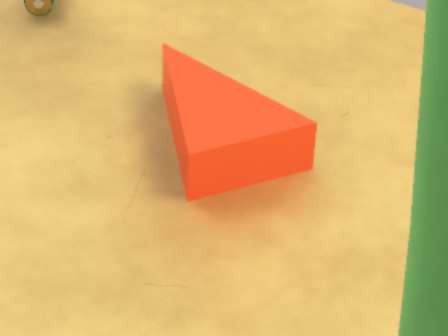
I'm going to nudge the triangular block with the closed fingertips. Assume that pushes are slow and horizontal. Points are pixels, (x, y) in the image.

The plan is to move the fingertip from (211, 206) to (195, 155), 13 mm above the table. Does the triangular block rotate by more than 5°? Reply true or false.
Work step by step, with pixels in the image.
In the image, it goes mostly up.
The center of mass is at (220, 126).
The push's line passes left of the center of mass.
Pushing up, left of the center of mass, turns it clockwise.
Answer: true
